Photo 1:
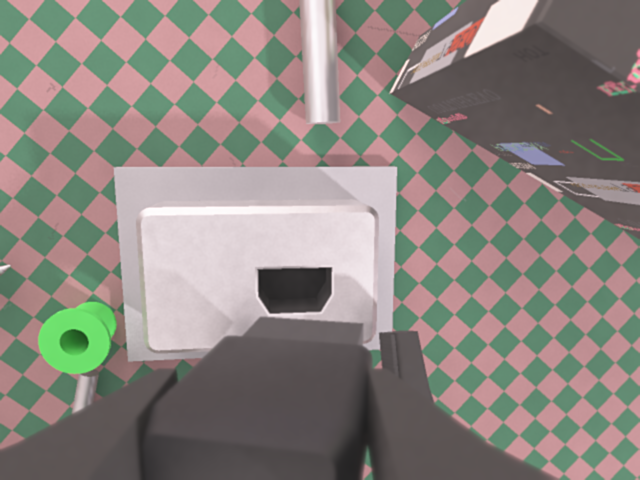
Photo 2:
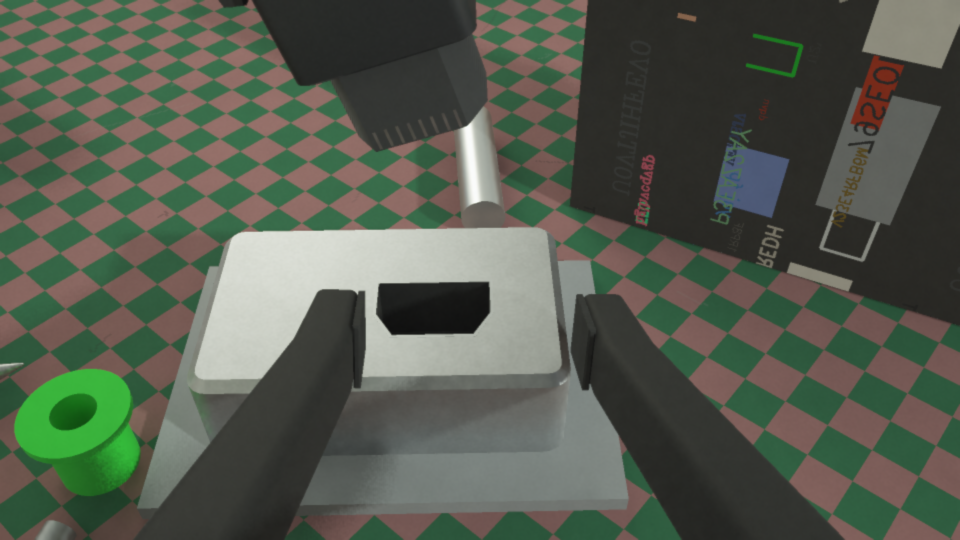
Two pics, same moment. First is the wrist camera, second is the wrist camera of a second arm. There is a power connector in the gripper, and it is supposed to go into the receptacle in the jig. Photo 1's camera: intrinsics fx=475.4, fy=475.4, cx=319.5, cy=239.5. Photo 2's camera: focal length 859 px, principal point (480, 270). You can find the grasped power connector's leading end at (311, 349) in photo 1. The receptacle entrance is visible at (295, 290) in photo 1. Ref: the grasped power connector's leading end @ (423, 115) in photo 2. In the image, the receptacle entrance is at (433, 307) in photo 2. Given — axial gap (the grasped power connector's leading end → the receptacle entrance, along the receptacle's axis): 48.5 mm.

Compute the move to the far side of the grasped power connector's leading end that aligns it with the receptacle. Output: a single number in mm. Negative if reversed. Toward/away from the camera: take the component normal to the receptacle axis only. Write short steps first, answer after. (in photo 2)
Photo 2: tip at (423, 115), receptacle at (433, 307)
Photo 1: tip at (311, 349), receptacle at (295, 290)
Let g be the gap along the axis, d the offset away from photo 2's camera, and s the offset to the right in photo 2
s ≈ 0.3 mm
In photo 2 it looks 33.5 mm out along the axis: 0.69 g + 0.72 d = 33.5
In photo 1 it looks 13.9 mm out along the axis: 0.29 g - 0.95 d + 0.15 s = 13.9
Solving: g = 48.4 mm, d = 0.2 mm
So: -0.2
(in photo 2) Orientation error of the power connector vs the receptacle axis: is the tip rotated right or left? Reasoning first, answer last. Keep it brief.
Tip at (423, 115)
20 mm back along its center line: (379, 14)
If it were straight, that would be at (416, 8)
The difference has a component of 38.2 px left
At about 6.35 px/mm, that's 38.2 / 6.35 = 6.0 mm
Its rear end leans asin(6.0 / 20) = 17° that way, so its tip points right
So: Right
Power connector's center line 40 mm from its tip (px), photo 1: (255, 459)
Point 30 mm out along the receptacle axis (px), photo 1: (303, 322)
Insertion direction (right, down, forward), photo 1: [-0.12, -0.18, 0.98]
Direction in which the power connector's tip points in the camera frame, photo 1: [0.19, -0.18, 0.97]
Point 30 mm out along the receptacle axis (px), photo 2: (426, 198)
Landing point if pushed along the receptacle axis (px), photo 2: (434, 307)
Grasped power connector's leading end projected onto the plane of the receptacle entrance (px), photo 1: (296, 290)
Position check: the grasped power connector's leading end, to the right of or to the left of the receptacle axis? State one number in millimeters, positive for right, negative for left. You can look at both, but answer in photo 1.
0.3
